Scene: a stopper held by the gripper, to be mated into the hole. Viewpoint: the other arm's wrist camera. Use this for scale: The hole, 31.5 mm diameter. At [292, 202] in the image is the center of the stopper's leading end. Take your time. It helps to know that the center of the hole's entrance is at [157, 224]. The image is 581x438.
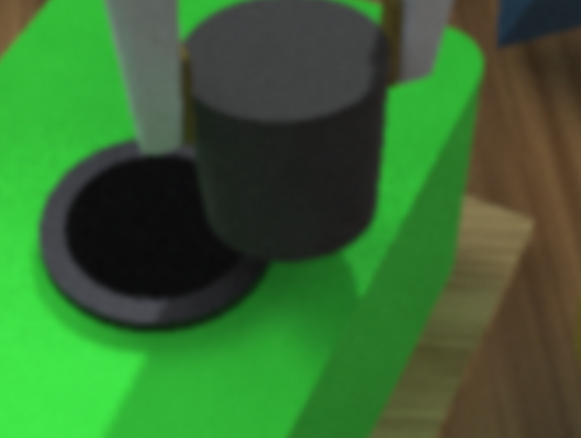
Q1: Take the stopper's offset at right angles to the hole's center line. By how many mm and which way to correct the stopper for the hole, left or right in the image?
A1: 22.4 mm left

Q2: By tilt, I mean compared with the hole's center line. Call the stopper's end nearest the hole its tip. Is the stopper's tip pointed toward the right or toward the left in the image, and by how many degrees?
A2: Toward the right, 3°

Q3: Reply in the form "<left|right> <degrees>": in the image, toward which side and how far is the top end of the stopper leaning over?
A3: left 3

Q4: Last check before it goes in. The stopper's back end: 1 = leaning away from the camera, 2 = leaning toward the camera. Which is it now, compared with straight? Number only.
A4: 1

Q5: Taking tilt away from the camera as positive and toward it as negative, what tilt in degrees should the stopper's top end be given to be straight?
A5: -9°
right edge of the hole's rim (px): [251, 222]
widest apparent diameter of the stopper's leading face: 171 px
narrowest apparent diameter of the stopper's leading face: 114 px
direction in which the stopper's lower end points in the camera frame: [0.07, 0.80, 0.60]
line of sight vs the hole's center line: 39°
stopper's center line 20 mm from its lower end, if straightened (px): [294, 119]
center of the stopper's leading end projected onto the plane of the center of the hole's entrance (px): [291, 227]
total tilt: 9°
